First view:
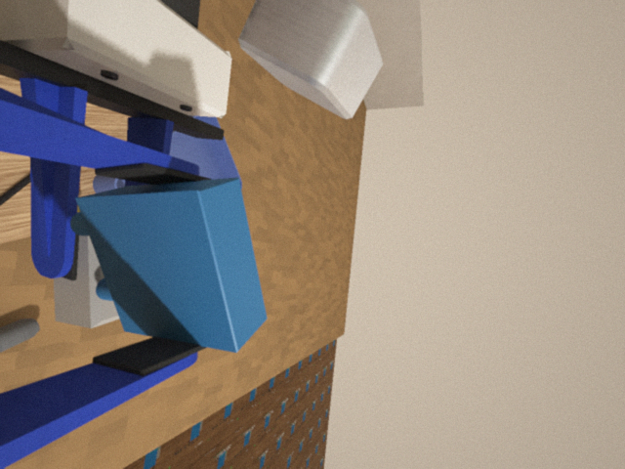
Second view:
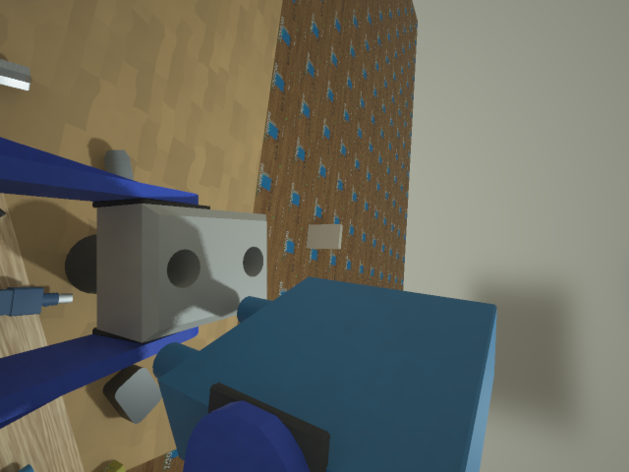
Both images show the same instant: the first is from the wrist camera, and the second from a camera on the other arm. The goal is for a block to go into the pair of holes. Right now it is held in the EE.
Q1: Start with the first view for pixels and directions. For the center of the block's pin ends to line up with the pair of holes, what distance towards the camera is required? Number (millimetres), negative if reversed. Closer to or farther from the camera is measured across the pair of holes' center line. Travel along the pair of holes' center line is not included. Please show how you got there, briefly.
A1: The first view: tip at (94, 257), pair of holes at (132, 265)
The second view: tip at (212, 332), pair of holes at (223, 264)
Let g be the gap along the axis, d the offset away from the first view's camera, and s the offset downward in the first view
s ≈ -1.8 mm
In the first view it looks -11.8 mm out along the axis: 0.65 g + 0.76 d + 0.01 s = -11.8
In the second view it looks 17.2 mm across the axis (down is positive): -0.99 d + 0.1 s = 17.2
Solving: g = 2.4 mm, d = -17.6 mm
Answer: -17.6

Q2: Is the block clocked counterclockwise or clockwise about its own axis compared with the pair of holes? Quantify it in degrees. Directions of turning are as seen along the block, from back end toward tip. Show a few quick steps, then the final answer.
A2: Across its tip, its midline runs from (78, 212) to (109, 297)
Matched to the pair of holes, that would run from (92, 210) to (97, 302)
So it's rolled about 16° counterclockwise
Answer: 16° counterclockwise

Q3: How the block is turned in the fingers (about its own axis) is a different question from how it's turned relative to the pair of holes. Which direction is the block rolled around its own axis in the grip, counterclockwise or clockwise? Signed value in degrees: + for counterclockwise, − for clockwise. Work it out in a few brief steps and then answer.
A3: Across its tip, its midline runs from (78, 212) to (109, 297)
Square in the fingers, that would run from (95, 211) to (94, 303)
So it's rolled about 20° counterclockwise
Answer: 20

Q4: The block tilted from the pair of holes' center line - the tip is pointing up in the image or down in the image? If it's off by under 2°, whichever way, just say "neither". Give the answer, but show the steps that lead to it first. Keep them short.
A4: Tip at (94, 257)
50 mm back along its center line: (206, 263)
If it were straight, that would be at (213, 268)
The difference has a component of 4.0 px up in the image
At about 3.49 px/mm, that's 4.0 / 3.49 = 1.1 mm
Its back end leans asin(1.1 / 50) = 1° that way, so its tip points down in the image
Answer: neither

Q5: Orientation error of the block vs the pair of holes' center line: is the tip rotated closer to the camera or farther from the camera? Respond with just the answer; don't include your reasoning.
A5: farther

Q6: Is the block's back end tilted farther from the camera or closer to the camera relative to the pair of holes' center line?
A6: closer
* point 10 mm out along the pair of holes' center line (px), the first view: (151, 267)
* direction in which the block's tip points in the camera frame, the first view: [-0.92, -0.01, 0.40]
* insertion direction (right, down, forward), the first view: [-0.94, -0.04, 0.35]
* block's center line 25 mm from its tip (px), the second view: (290, 358)
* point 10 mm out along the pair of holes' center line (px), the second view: (250, 266)
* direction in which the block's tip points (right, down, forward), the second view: [-0.83, -0.05, 0.55]
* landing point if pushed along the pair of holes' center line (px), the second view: (206, 330)
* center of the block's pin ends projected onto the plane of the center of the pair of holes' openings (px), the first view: (90, 256)

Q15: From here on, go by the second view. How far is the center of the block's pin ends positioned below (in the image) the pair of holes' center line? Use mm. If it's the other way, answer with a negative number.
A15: 17.5

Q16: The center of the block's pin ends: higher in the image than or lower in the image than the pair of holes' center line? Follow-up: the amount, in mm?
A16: 17.5 mm lower
